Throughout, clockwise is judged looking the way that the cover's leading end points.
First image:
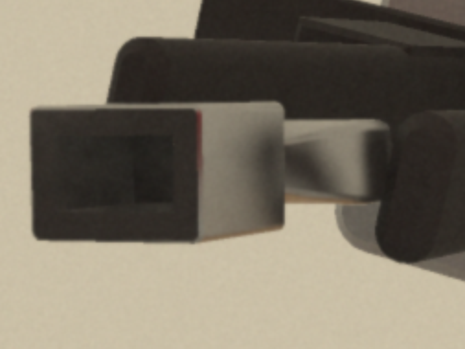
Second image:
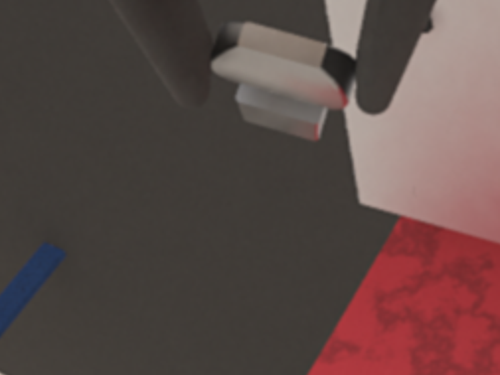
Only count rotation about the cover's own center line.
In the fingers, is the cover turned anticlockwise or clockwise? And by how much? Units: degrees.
Clockwise, 14°
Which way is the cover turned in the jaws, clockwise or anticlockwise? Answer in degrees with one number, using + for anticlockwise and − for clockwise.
-14
